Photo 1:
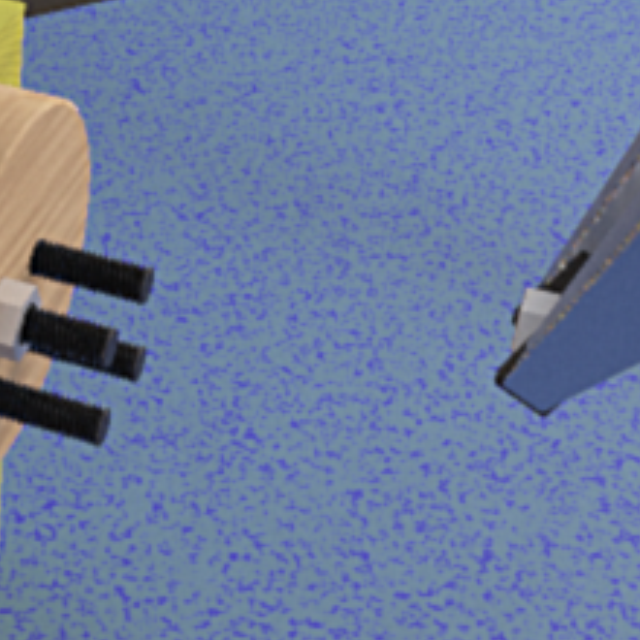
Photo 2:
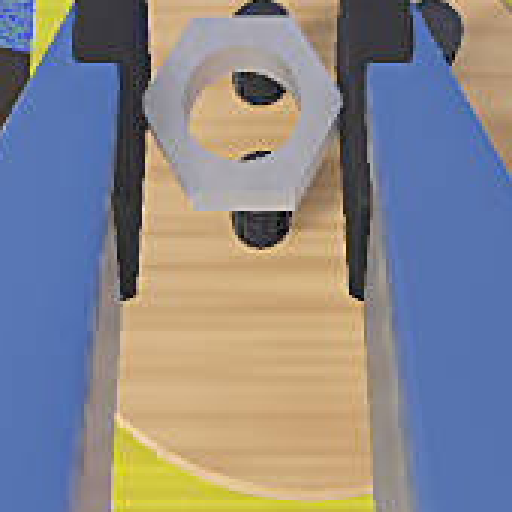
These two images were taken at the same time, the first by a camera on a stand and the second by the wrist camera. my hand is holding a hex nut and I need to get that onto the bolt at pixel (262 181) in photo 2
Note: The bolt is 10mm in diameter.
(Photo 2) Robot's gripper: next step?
Move the hex nut 0.0028 m to the right and 0.0134 m toward the top of the picture. Then slide it straight on.
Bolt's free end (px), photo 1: (148, 286)
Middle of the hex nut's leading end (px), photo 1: (516, 327)
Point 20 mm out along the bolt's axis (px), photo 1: (228, 308)
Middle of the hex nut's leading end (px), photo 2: (244, 126)
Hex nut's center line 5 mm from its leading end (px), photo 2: (242, 112)
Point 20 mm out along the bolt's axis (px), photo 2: (264, 149)
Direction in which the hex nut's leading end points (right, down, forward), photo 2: [0.03, 0.41, 0.91]
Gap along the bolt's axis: 0.0843 m
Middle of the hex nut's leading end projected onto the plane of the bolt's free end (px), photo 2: (243, 273)
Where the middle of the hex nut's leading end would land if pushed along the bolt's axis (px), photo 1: (156, 235)

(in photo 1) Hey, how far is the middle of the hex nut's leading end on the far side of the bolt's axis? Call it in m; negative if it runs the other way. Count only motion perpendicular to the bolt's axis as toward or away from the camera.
-0.0055

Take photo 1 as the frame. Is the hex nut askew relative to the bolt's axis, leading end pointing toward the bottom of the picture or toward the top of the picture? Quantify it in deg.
Down, 1°
